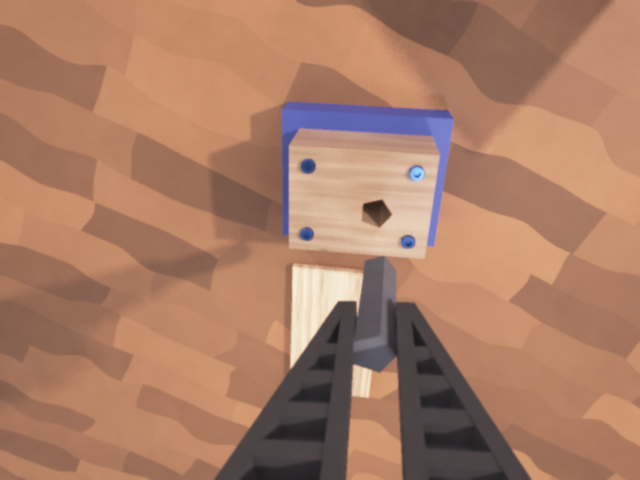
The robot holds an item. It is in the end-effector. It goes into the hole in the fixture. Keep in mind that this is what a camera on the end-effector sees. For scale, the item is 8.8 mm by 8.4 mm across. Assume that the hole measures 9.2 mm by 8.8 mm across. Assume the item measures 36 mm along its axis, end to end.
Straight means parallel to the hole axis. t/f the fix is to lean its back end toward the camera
false
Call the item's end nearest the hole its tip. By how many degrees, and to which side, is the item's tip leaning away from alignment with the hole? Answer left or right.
2 degrees, right
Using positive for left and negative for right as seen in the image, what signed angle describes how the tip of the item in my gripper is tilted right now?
-2°
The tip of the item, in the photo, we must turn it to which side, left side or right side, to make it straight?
left
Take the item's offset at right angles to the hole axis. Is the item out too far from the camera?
Yes
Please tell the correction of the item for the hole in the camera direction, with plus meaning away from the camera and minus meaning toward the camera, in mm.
-9.4 mm
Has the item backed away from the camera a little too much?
Yes
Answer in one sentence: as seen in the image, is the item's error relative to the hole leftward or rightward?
Its error is rightward.
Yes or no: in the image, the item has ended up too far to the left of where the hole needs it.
No
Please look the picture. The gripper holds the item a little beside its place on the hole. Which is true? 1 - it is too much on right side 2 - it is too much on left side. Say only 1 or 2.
1
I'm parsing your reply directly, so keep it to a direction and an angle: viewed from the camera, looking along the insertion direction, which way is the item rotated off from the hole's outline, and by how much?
counterclockwise 4°
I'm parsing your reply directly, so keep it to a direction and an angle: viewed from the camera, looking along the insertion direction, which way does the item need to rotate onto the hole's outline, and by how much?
clockwise 4°
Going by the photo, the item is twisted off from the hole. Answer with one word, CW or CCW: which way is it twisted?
CCW
